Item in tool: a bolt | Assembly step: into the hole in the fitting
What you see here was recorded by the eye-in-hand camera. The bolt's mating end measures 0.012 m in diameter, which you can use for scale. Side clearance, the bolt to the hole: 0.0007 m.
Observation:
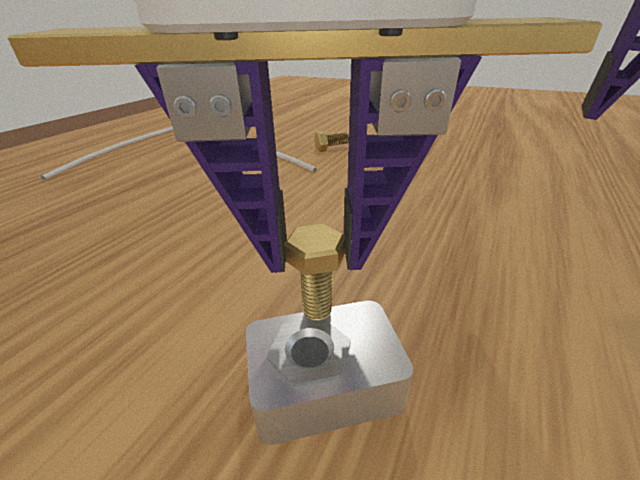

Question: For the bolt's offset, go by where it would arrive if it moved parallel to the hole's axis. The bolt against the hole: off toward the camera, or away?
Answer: away

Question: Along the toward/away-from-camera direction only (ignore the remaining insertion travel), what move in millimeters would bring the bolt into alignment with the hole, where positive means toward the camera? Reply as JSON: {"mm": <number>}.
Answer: {"mm": 18}

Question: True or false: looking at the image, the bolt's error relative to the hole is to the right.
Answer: True

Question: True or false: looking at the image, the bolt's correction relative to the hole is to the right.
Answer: False

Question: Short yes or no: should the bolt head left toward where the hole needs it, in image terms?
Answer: Yes
